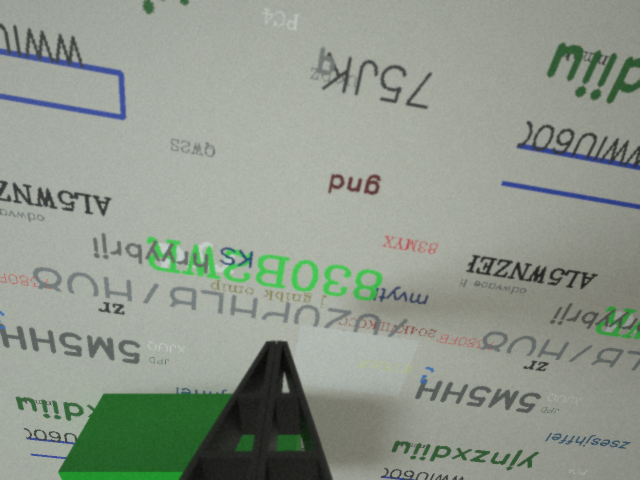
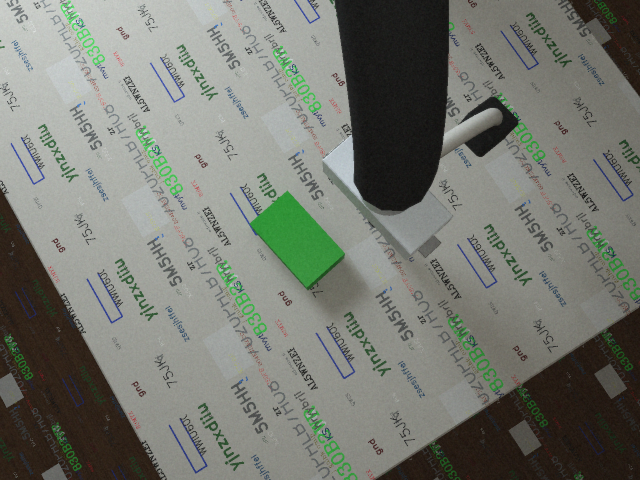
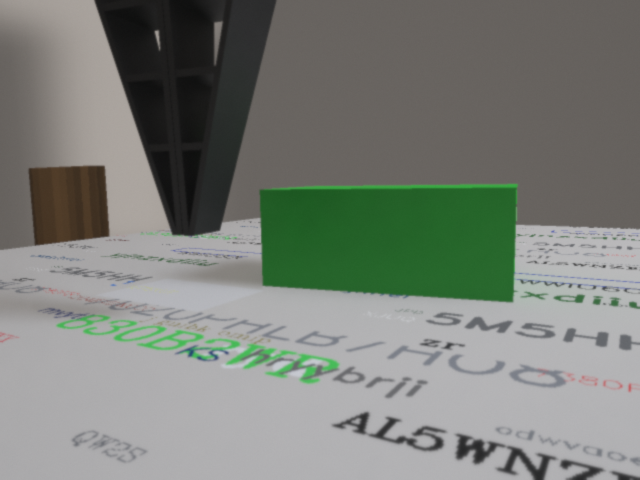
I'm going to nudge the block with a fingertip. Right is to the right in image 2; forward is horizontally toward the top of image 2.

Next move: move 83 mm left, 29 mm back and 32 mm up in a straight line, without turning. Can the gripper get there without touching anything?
Yes.
